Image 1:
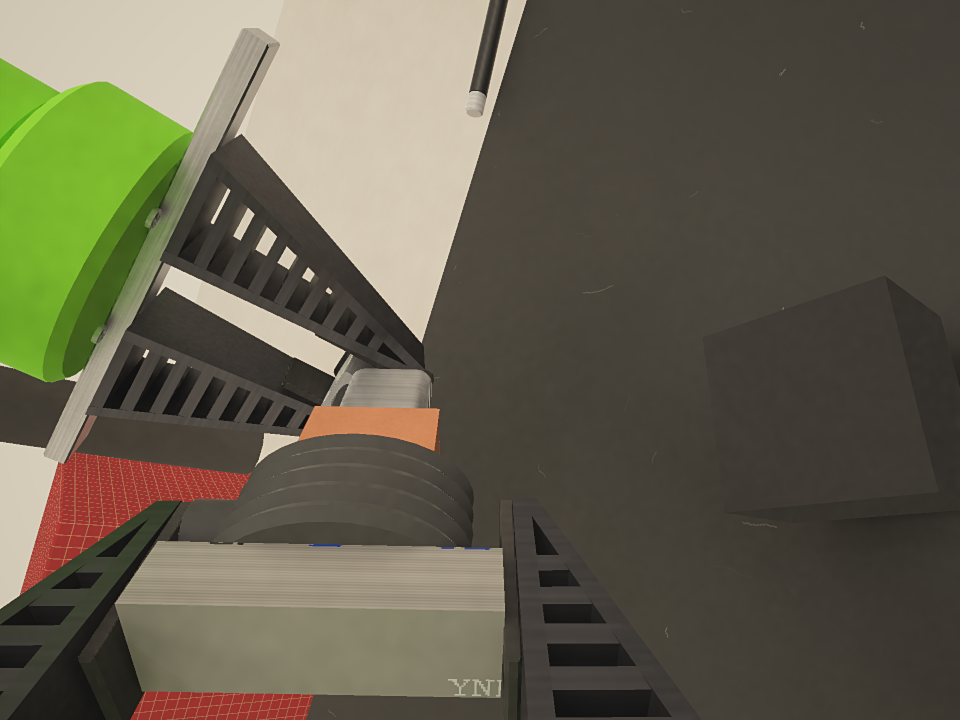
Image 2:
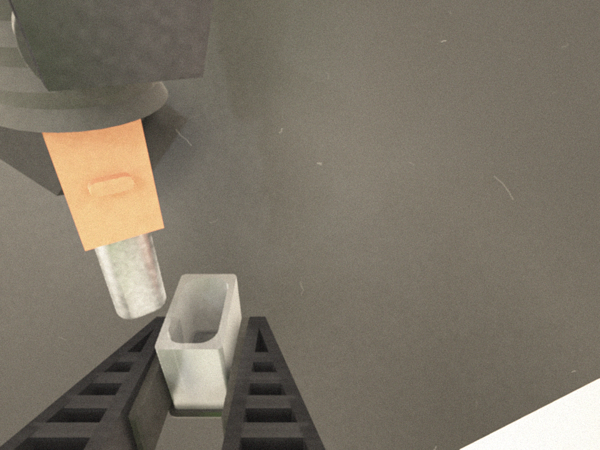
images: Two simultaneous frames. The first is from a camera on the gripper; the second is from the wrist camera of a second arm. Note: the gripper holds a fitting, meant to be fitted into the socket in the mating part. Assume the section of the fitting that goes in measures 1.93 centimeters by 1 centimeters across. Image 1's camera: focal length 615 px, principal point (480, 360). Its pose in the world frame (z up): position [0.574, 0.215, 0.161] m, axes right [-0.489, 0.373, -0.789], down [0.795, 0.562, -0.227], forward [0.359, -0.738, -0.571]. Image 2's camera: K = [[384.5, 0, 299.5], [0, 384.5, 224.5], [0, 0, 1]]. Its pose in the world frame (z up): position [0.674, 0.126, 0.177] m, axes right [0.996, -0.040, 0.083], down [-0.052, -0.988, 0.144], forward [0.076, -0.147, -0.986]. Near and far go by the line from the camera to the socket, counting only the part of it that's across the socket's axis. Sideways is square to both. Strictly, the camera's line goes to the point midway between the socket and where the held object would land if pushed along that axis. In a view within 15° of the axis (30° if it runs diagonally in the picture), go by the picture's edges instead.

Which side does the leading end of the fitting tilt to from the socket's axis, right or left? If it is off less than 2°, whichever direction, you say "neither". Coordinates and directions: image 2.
neither

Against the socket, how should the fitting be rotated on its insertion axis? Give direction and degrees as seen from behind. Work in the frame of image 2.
Clockwise 33.2°

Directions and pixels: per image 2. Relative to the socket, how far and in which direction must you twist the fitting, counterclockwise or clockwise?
Twist it 33.2° clockwise.

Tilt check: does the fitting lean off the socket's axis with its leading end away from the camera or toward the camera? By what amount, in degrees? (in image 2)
toward, 0.6°

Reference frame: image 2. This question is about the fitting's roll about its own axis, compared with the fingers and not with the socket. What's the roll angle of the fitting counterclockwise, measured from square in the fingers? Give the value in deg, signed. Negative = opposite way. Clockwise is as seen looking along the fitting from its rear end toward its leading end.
-2.0

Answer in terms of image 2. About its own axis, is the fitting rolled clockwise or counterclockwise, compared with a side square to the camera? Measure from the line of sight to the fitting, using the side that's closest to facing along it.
counterclockwise
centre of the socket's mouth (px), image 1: (370, 414)
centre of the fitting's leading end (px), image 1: (392, 386)
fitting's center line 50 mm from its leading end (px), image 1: (353, 522)
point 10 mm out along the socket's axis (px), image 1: (363, 433)
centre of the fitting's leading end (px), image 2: (135, 288)
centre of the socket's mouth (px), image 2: (199, 307)
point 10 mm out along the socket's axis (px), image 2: (193, 275)
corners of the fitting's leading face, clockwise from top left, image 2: (104, 273), (145, 260), (169, 305), (122, 323)
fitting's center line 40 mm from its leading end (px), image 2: (82, 110)
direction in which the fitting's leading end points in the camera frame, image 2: [-0.02, 0.84, 0.55]
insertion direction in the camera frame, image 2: [0.00, 0.83, 0.56]
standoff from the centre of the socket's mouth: 6.4 mm
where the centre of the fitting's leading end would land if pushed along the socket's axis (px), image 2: (141, 308)
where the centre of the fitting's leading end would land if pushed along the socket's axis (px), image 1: (395, 375)

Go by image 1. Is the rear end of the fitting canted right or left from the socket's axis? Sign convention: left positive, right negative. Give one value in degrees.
-0.8
